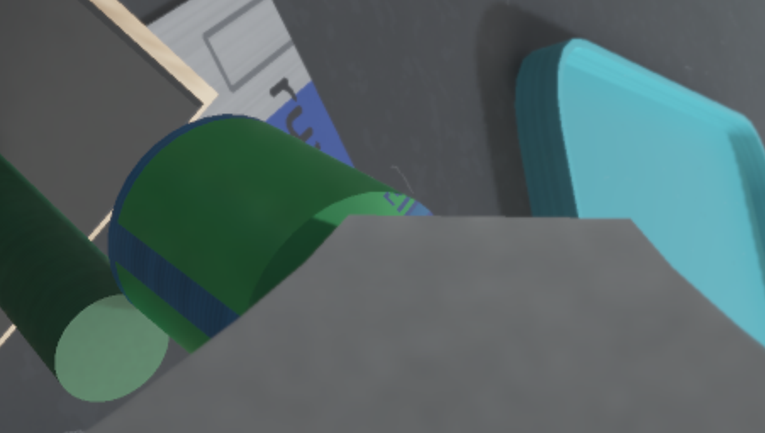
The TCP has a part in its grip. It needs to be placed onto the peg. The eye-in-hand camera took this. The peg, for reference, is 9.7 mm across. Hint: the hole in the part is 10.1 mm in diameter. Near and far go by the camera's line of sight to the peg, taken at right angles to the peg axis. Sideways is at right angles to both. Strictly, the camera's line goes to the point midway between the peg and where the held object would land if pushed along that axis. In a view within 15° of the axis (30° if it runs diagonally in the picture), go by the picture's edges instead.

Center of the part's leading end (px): (212, 219)
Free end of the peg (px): (113, 348)
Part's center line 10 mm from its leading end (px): (277, 263)
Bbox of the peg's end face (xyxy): [55, 294, 168, 401]
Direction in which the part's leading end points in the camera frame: [-0.67, -0.29, 0.68]
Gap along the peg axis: 1.0 mm
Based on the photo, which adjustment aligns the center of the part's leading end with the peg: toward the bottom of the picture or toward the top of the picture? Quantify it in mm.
12.9 mm down
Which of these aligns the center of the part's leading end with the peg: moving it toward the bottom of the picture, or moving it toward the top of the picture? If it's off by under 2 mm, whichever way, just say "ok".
Down
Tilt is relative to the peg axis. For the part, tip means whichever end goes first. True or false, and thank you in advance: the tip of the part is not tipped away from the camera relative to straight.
True
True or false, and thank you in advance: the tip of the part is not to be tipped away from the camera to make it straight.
False
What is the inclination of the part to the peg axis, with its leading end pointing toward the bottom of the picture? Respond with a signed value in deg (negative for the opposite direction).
3
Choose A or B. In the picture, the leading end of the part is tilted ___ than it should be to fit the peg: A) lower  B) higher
A
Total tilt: 3°
